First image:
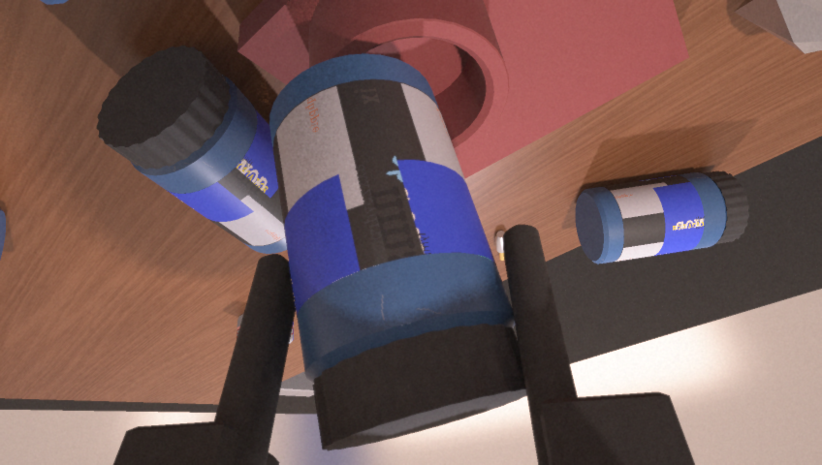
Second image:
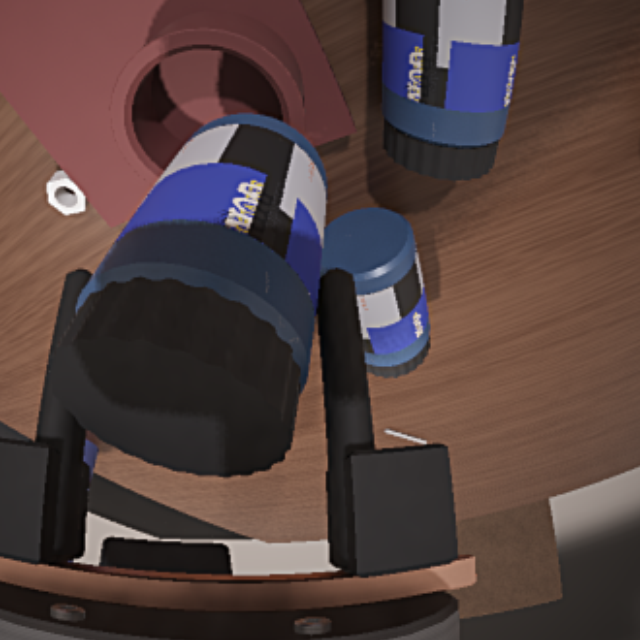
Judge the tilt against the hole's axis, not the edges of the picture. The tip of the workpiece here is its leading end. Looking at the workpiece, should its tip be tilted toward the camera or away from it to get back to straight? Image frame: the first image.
away
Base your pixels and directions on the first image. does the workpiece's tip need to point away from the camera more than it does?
yes
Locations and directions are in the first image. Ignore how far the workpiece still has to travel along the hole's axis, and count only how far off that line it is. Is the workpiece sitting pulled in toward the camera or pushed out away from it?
Pulled in toward the camera, 11 mm.
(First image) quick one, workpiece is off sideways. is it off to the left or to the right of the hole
to the left
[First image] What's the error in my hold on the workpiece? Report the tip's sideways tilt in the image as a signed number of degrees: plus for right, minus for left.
-6°
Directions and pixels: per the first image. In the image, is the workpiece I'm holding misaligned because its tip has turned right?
No
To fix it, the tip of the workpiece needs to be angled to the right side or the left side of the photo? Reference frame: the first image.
It needs to be angled to the right side.
